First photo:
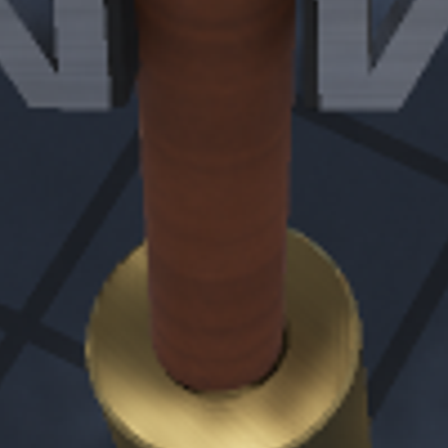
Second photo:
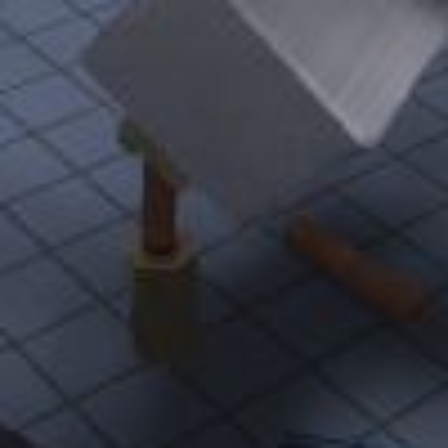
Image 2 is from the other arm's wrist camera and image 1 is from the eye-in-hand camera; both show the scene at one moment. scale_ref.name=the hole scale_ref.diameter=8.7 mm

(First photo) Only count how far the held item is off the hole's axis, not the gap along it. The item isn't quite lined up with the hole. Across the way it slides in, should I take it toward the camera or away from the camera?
away
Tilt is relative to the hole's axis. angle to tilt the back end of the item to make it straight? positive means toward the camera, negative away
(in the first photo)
+6°
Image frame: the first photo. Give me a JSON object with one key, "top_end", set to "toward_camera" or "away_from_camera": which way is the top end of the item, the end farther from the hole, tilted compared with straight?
{"top_end": "away_from_camera"}
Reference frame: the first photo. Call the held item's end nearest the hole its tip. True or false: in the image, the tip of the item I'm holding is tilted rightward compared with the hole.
False
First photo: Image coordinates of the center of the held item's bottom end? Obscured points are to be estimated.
(217, 339)
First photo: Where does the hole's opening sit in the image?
(222, 336)
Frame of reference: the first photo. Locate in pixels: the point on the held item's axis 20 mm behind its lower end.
(216, 167)
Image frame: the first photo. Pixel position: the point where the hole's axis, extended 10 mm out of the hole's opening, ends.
(208, 276)
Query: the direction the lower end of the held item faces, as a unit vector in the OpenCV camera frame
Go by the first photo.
[-0.09, 0.54, 0.83]
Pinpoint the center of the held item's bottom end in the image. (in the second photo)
(157, 237)
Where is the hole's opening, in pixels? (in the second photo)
(161, 245)
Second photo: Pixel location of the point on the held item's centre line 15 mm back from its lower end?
(159, 194)
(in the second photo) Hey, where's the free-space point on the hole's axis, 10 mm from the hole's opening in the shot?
(159, 213)
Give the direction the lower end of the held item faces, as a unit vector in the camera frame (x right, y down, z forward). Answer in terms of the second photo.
[-0.11, 0.73, 0.68]
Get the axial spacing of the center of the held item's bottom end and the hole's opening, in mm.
2.0
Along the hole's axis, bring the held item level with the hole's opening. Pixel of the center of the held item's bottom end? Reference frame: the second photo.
(157, 244)
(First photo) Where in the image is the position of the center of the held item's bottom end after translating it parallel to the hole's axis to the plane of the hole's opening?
(220, 350)
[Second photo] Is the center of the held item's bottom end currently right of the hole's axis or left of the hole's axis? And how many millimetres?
0.8 mm left
